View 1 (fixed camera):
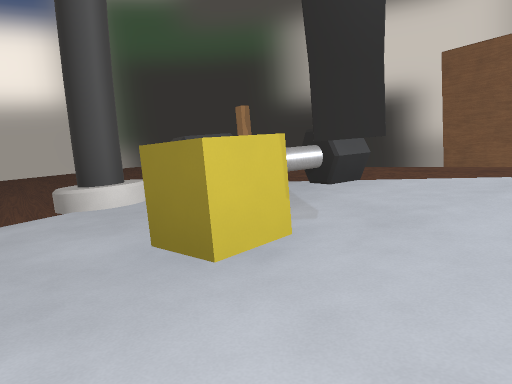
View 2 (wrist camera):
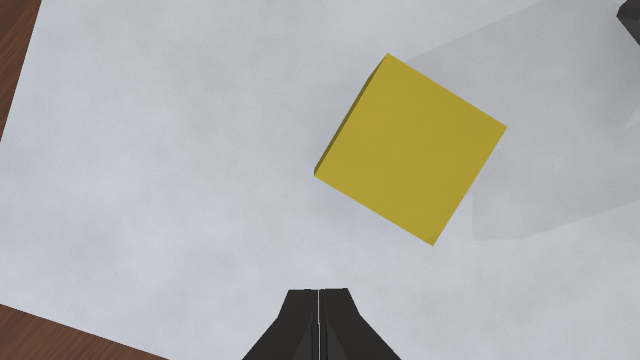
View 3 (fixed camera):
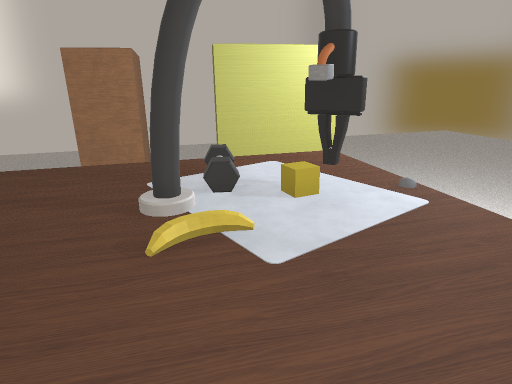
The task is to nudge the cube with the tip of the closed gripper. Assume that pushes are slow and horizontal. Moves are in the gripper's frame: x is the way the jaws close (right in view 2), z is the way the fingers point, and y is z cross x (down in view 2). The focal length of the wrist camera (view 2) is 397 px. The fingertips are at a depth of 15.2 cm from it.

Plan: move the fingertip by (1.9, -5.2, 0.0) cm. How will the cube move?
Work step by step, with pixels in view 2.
The push goes from (318, 318) to (365, 183).
In view 2, it goes mostly up.
The center of mass is at (396, 150). Projected to the push's height, it's at (407, 151).
The push's line passes left of the center of mass.
Pushing up, left of the center of mass, turns it clockwise.
Answer: It slides, and turns clockwise by about 10° (seen from above).

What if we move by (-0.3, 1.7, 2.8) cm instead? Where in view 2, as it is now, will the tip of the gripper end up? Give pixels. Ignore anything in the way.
(311, 327)
